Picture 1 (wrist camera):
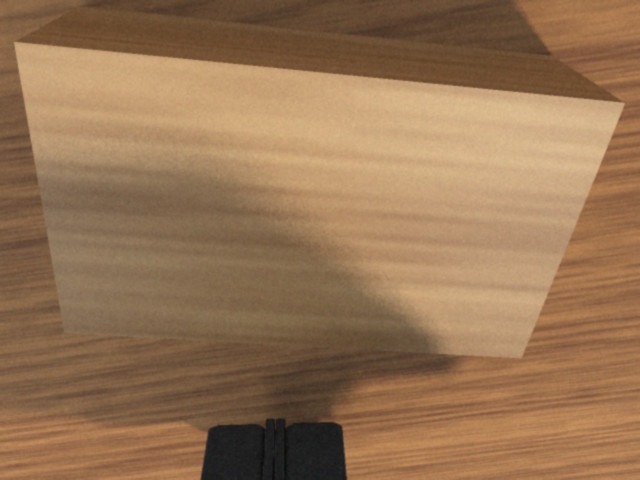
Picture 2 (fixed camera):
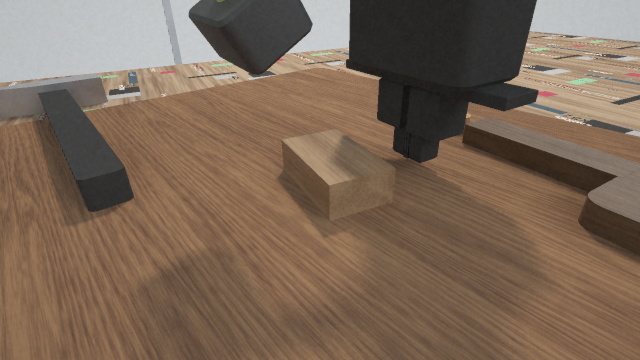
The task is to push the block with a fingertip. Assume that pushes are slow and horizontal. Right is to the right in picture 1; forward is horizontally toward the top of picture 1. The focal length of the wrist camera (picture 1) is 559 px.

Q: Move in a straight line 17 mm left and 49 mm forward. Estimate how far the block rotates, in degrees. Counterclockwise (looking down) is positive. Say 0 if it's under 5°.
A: -16

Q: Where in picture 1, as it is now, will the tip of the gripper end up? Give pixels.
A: [145, 227]

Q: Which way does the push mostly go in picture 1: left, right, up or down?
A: up

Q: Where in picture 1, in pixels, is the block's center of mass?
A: [313, 191]
